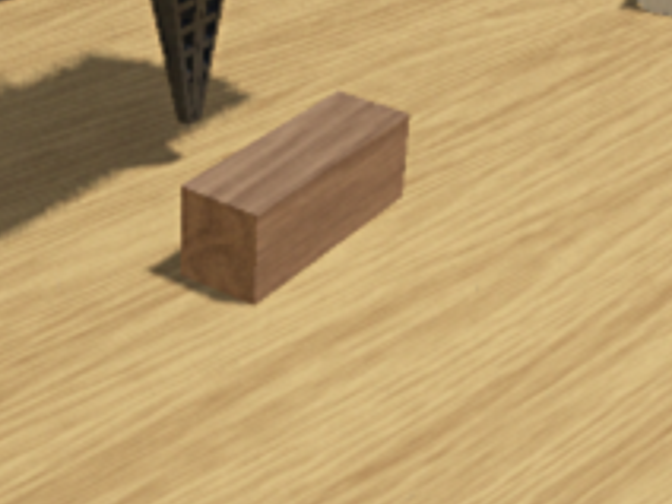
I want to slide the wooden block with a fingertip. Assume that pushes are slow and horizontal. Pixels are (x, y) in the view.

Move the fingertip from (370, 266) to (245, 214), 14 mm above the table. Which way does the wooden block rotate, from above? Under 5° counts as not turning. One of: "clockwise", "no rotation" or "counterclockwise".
clockwise
